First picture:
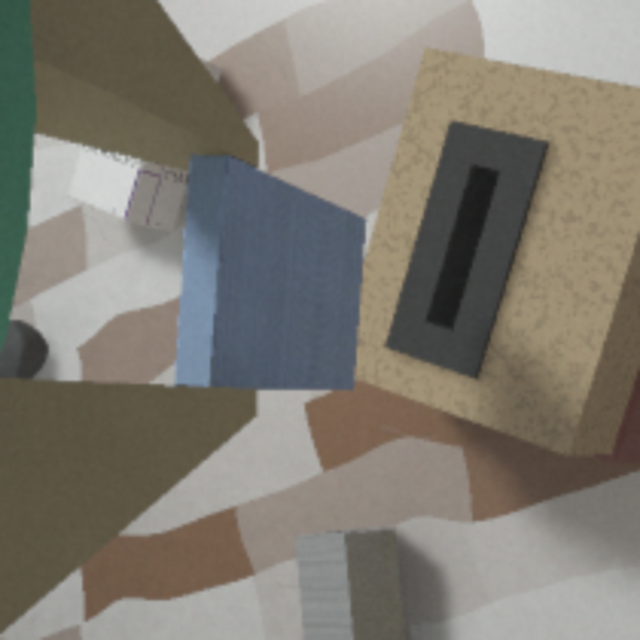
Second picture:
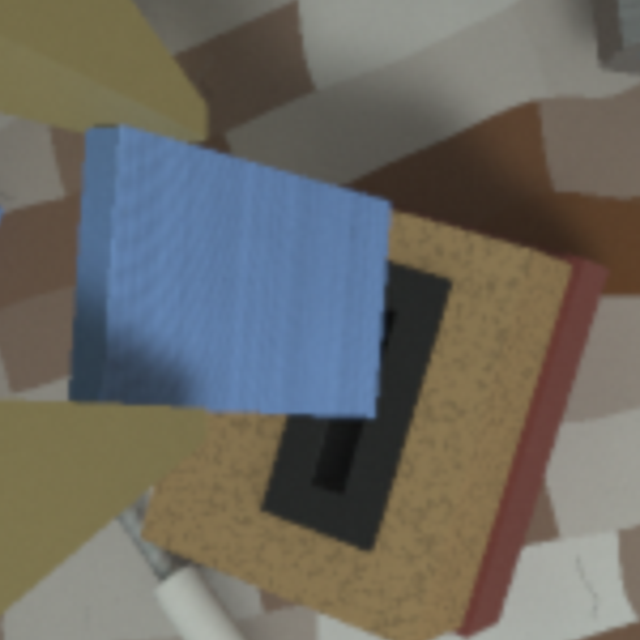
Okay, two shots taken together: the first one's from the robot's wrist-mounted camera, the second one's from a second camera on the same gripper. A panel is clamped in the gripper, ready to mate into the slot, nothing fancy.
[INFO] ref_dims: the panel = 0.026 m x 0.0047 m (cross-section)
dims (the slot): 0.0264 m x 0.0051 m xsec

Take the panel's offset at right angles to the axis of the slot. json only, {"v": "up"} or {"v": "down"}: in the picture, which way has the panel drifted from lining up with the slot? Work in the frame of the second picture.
{"v": "up"}

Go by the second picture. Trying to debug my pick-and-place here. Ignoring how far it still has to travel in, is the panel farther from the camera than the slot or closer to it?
Closer

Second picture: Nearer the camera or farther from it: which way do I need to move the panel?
Farther from it.

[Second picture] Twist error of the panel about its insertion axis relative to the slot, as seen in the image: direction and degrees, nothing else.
counterclockwise 13°

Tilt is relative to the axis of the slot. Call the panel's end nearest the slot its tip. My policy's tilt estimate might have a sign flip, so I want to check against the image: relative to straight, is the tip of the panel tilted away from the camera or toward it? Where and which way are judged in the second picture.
The tip is tilted toward the camera.

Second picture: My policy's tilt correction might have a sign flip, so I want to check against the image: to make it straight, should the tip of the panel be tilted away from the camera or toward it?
The tip should be tilted away from the camera.

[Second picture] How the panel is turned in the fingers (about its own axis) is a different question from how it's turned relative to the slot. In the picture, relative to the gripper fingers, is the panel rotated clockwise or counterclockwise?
It's rotated clockwise.

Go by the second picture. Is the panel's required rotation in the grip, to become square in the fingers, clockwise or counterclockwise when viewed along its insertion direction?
Counterclockwise
